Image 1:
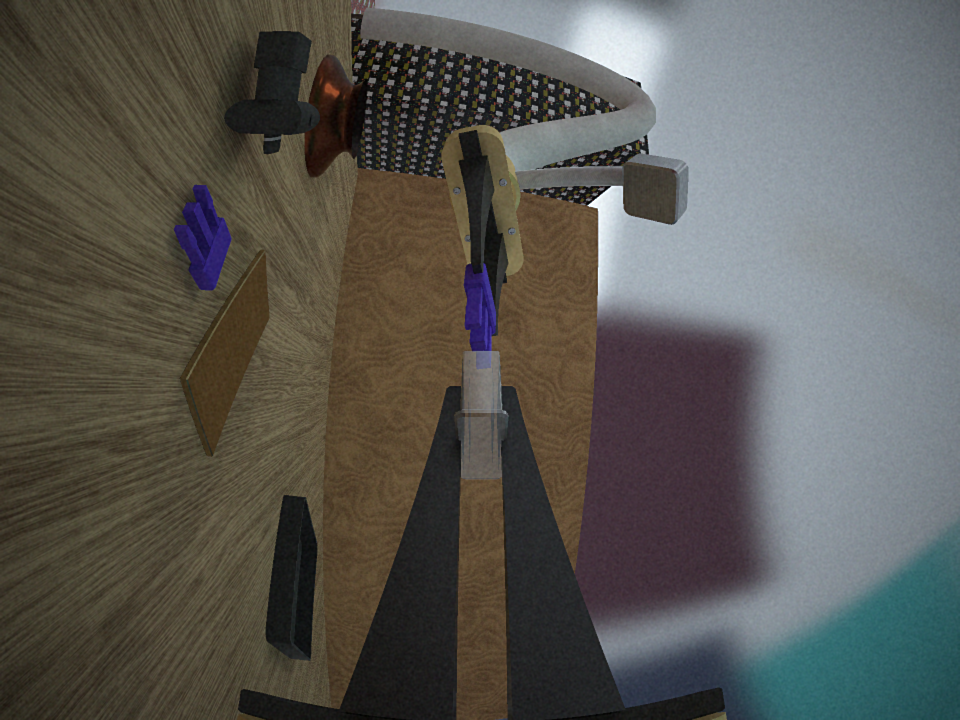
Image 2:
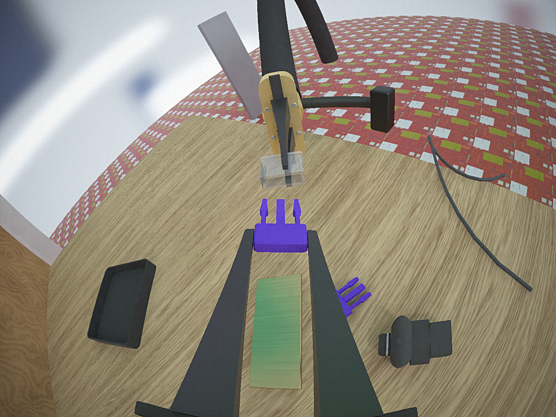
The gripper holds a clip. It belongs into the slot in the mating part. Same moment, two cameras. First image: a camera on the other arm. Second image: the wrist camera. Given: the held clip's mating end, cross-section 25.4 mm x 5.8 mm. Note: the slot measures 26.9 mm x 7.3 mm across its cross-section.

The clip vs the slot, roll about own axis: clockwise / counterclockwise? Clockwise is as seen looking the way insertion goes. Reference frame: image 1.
Clockwise

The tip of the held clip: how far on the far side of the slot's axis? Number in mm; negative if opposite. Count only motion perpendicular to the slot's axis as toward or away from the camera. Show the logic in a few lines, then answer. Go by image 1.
Image 1: tip at [478, 347], slot at [480, 385]
Image 2: tip at [280, 202], slot at [282, 180]
Let g be the gap along the axis, d the offset away from image 1's camera, and s the offset to the right in image 1
s ≈ -0.9 mm
In image 1 it looks 14.4 mm out along the axis: 0.73 g - 0.68 d = 14.4
In image 2 it looks -2.1 mm across the axis (right is positive): -0.99 d - 0.14 s = -2.1
Solving: g = 21.8 mm, d = 2.2 mm
So: 2.2

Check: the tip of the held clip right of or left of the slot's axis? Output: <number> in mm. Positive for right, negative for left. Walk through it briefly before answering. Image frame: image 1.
Tip at [478, 347], slot at [480, 385]
Gap along the axis ≈ 21.7 mm
Pushed straight in, it lands at [478, 389]
Its miss has a component of 2.7 px left
Scale that way ≈ 2.95 px/mm
Offset = 2.7 / 2.95 = 0.9 mm
So: -0.9

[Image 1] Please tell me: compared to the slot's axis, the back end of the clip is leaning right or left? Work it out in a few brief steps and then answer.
Tip at [478, 347]
30 mm back along its center line: [480, 301]
If it were straight, that would be at [478, 300]
The difference has a component of 2.4 px right
At about 2.32 px/mm, that's 2.4 / 2.32 = 1.0 mm
Its back end leans asin(1.0 / 30) = 2° that way, so its tip points left
So: Right

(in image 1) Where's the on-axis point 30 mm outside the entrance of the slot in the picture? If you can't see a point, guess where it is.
[480, 328]

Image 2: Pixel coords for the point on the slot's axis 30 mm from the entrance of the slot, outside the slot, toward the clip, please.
[283, 209]

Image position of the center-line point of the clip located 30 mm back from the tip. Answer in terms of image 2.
[280, 236]

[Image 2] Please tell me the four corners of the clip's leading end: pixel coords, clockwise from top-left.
[262, 198], [298, 198], [297, 205], [262, 205]

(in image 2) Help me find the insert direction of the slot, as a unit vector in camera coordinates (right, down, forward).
[0.00, -0.65, 0.76]

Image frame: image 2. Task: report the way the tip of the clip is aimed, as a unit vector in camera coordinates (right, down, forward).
[0.01, -0.63, 0.78]

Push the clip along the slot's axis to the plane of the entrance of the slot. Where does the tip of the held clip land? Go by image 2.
[280, 182]
